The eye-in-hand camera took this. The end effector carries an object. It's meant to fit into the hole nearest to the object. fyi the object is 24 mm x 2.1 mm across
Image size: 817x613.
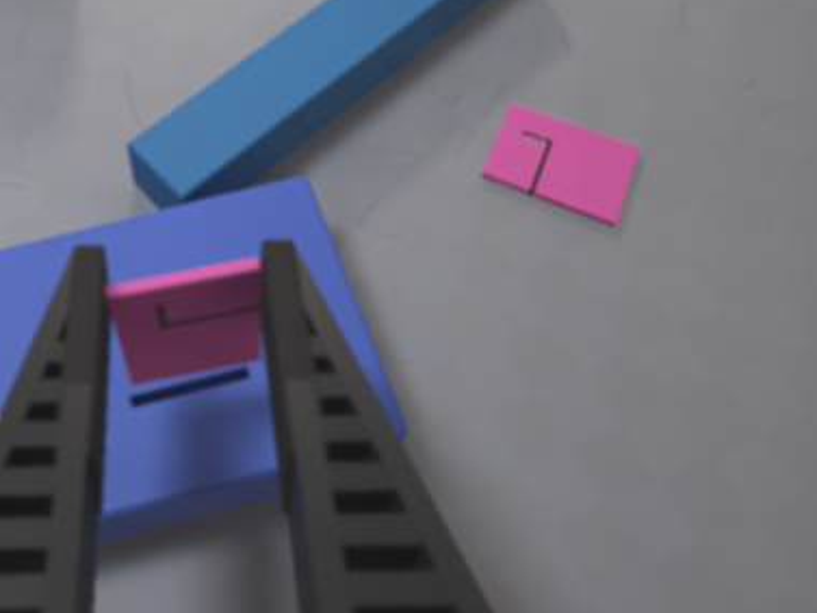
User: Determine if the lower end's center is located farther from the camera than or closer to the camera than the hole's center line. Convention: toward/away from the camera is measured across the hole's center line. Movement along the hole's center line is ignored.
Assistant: closer

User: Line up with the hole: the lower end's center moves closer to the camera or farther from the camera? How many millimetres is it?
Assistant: farther, 2 mm

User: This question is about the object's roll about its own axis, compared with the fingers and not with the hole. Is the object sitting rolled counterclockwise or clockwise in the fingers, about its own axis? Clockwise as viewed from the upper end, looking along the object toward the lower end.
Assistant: counterclockwise

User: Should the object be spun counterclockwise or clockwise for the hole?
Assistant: Counterclockwise

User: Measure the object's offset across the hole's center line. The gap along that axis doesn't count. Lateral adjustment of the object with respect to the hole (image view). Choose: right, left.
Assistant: Left

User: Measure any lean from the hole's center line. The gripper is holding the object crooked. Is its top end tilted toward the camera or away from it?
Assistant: away

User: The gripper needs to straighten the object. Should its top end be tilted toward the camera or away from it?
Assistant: toward
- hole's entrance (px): (189, 387)
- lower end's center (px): (195, 368)
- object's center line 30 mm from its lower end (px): (183, 284)
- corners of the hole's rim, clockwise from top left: (128, 396), (247, 366), (250, 378), (131, 408)
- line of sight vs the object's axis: 25°
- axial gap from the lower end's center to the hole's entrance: 16 mm
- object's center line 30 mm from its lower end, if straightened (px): (188, 305)
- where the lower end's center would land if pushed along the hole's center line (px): (198, 393)
